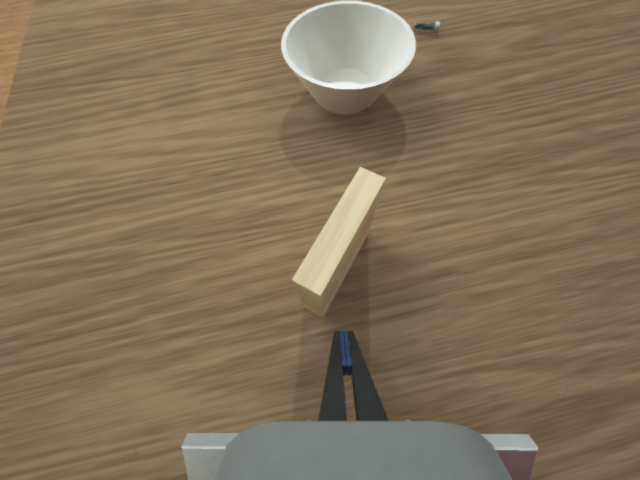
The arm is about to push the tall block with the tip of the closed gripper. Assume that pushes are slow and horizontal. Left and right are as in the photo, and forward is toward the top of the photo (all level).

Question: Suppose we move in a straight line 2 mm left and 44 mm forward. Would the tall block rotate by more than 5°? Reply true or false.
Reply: true

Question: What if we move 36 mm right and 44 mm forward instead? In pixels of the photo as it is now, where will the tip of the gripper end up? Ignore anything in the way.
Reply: (394, 267)
